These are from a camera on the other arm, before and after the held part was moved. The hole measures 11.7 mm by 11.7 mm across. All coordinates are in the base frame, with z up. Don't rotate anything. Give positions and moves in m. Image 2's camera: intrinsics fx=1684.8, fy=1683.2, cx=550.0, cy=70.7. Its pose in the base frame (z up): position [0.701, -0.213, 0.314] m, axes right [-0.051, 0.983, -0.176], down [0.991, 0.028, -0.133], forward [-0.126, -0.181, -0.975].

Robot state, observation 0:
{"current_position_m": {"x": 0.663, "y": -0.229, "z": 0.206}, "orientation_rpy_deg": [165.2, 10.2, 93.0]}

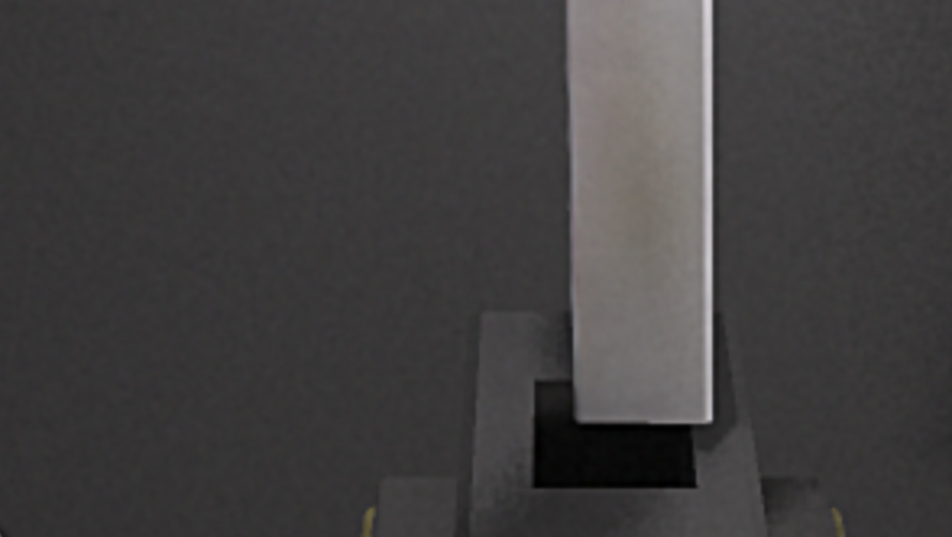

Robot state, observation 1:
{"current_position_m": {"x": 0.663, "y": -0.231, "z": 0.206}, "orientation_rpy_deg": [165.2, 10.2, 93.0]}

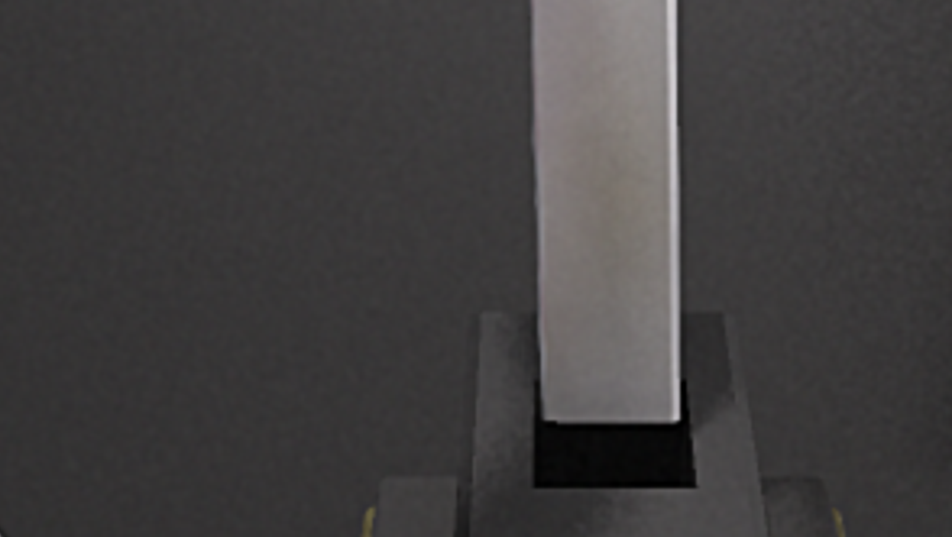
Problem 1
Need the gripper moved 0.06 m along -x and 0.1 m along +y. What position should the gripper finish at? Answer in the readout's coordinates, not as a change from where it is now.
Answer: {"x": 0.603, "y": -0.131, "z": 0.206}
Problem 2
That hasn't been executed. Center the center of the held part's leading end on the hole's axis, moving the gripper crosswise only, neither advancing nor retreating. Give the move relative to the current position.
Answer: {"x": 0.002, "y": 0.000, "z": 0.002}
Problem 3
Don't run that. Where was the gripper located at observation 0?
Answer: {"x": 0.663, "y": -0.229, "z": 0.206}
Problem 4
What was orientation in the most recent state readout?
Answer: [165.2, 10.2, 93.0]
